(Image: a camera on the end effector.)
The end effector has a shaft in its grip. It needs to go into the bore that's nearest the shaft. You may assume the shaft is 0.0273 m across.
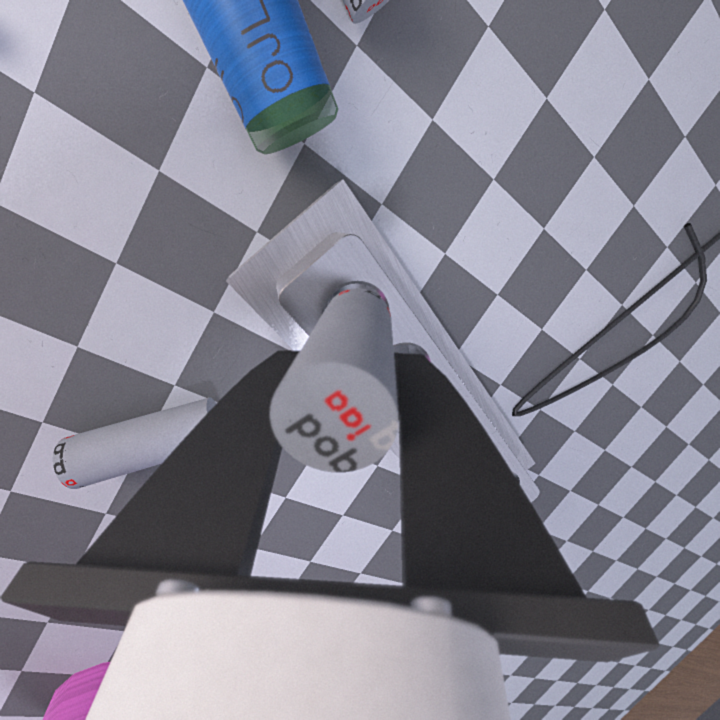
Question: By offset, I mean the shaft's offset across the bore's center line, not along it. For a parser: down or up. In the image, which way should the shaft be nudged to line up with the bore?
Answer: down
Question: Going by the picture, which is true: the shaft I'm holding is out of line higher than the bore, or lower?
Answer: higher
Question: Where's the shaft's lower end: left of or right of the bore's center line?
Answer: Left
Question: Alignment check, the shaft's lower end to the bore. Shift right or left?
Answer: Right
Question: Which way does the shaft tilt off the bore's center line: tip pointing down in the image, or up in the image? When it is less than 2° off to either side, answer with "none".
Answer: none
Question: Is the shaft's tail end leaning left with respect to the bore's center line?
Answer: Yes
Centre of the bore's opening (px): (356, 316)
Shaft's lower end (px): (357, 321)
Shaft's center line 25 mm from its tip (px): (352, 343)
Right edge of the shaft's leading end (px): (391, 322)
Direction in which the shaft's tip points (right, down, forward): [0.06, -0.39, 0.92]
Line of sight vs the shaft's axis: 17.2°
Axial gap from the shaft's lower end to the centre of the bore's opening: 12.3 mm
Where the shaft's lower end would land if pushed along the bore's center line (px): (350, 314)
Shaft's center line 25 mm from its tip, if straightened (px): (375, 340)
